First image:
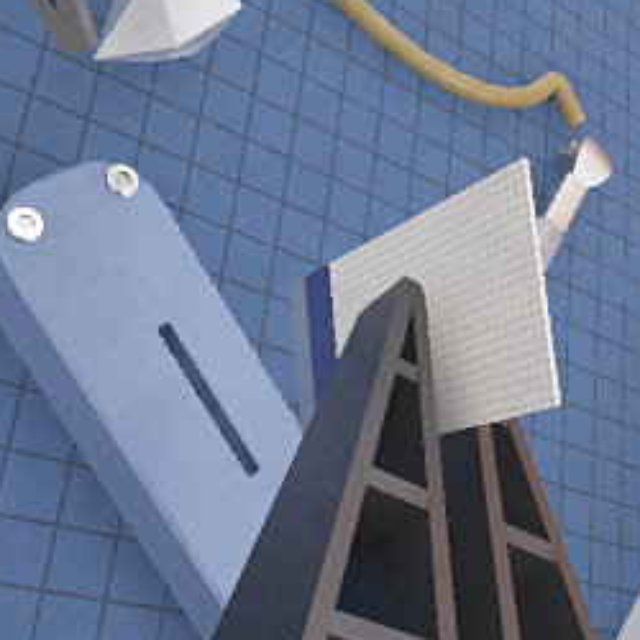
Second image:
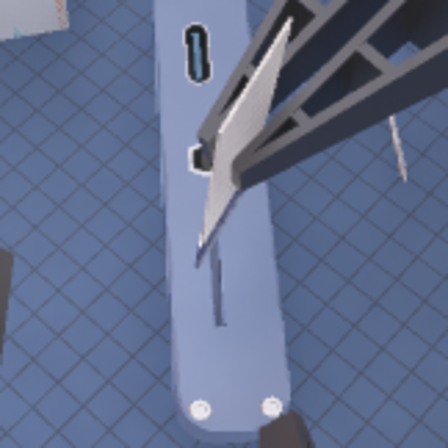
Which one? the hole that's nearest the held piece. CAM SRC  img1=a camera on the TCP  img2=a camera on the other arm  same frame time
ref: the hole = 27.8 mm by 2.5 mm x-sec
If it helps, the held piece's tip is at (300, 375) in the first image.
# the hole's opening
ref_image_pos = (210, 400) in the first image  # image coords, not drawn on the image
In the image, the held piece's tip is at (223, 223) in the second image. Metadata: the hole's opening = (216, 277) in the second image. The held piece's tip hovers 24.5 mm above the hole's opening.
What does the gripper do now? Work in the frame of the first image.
Twist the held piece 32° counterclockwise, as seen from its back end. Move the held piece 1.7 mm up in the image and 1.2 mm towards the camera. Then push it straight in.

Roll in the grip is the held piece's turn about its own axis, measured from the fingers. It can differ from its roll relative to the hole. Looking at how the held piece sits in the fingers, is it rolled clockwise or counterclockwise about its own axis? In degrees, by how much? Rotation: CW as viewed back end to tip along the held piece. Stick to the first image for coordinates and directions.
21° counterclockwise
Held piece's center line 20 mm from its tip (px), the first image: (384, 341)
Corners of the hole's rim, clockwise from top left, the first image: (157, 328), (169, 321), (260, 469), (250, 477)
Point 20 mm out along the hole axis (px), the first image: (273, 373)
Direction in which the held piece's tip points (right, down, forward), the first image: [-0.59, 0.22, 0.78]
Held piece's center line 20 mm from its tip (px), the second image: (234, 172)
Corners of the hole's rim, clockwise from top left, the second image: (207, 231), (216, 231), (225, 325), (215, 326)
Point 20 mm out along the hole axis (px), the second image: (225, 240)
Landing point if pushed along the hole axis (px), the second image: (212, 271)
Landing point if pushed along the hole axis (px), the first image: (220, 407)
